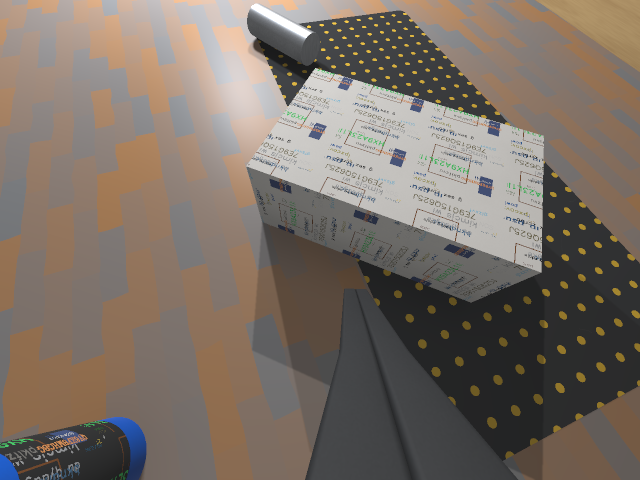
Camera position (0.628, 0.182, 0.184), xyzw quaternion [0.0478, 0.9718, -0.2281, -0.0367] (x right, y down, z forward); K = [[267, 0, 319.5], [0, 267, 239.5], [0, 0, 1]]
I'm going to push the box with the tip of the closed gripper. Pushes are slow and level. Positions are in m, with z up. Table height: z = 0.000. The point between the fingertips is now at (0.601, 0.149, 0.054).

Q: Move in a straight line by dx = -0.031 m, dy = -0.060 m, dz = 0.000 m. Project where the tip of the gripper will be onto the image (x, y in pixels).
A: (387, 192)

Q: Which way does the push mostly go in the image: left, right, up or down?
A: up

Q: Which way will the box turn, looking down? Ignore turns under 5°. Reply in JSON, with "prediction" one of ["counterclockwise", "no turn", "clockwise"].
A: {"prediction": "no turn"}
